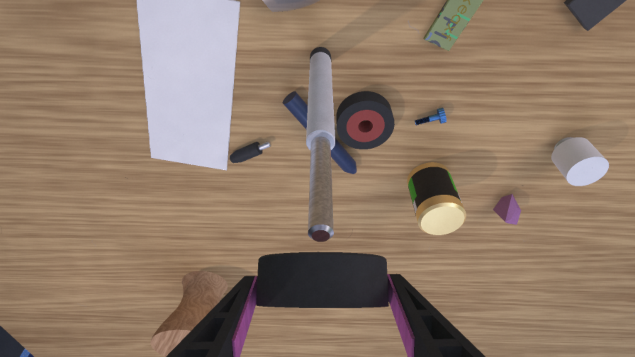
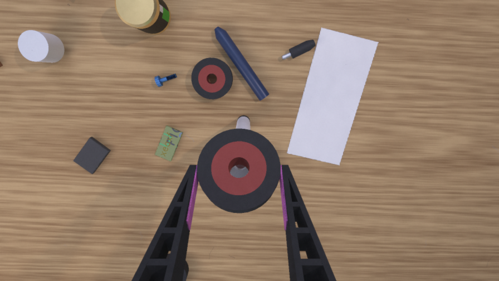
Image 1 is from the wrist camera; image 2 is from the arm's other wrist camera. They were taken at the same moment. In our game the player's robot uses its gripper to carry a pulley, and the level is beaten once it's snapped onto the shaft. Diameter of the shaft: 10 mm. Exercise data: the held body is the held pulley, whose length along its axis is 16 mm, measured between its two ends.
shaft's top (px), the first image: x=320, y=236
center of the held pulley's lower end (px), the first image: x=322, y=258
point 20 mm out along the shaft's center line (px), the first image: x=320, y=281
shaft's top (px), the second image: x=240, y=163
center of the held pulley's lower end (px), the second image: x=239, y=174
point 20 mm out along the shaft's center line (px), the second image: x=240, y=173
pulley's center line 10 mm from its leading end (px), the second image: x=239, y=170
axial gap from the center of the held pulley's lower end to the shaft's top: 12 mm
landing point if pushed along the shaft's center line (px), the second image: x=239, y=167
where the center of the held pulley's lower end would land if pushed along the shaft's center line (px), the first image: x=322, y=231

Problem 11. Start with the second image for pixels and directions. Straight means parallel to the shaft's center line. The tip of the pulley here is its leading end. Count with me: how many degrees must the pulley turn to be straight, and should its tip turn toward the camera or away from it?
32 degrees, toward the camera.

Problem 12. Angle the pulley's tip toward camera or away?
toward

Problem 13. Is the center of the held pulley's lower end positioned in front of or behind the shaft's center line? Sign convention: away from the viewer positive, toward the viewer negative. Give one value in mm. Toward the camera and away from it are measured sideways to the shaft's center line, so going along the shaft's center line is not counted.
+3

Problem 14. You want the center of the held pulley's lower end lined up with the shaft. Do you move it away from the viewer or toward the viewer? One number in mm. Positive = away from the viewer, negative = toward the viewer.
-3

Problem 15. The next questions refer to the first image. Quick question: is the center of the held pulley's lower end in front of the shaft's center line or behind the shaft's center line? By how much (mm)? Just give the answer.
3 mm in front

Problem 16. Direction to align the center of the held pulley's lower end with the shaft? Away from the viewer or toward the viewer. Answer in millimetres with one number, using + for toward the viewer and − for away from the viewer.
-3
